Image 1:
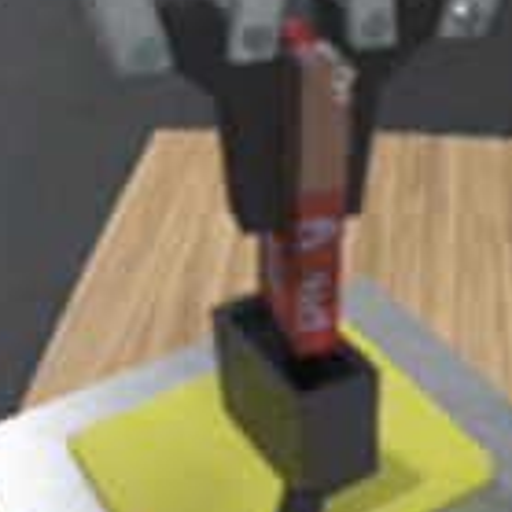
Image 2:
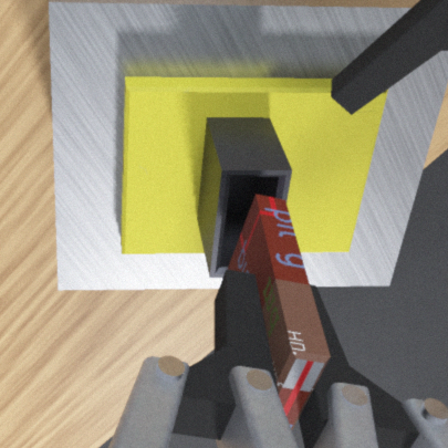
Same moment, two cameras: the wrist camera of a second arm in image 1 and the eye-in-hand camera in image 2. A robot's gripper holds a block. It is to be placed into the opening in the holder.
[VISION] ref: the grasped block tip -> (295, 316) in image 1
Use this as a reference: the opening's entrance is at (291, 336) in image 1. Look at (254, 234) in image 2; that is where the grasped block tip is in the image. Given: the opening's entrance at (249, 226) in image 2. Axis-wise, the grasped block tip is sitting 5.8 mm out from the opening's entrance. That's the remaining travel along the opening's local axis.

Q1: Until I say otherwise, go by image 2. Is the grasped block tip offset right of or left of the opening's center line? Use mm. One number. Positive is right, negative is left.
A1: +1
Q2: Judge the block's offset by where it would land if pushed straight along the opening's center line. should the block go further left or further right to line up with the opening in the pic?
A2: further left
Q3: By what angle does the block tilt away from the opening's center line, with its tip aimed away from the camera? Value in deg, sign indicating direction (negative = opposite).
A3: +1
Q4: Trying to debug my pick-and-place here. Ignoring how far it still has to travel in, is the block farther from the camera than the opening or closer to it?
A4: Closer
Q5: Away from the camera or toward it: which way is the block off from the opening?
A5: toward
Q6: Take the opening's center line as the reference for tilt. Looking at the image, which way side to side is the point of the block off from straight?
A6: Right
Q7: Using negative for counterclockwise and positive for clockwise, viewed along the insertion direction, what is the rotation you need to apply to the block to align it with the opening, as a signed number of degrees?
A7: -11°
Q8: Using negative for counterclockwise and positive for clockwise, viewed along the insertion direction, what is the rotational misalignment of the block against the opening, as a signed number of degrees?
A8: +11°
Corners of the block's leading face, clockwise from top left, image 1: (262, 287), (289, 282), (331, 348), (302, 354)
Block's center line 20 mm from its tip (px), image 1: (296, 214)
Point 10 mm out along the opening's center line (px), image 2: (256, 252)
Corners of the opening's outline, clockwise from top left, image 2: (231, 179), (280, 179), (265, 270), (220, 270)
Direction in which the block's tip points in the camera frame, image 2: [-0.01, -0.57, 0.82]
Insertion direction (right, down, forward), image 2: [-0.07, -0.57, 0.82]
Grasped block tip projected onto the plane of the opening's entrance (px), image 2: (250, 219)
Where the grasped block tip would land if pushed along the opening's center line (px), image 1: (297, 342)
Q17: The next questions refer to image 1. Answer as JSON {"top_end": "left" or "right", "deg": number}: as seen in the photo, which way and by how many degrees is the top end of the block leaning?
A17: {"top_end": "right", "deg": 3}
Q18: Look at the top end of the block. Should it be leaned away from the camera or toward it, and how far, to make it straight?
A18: Toward the camera, 2 degrees
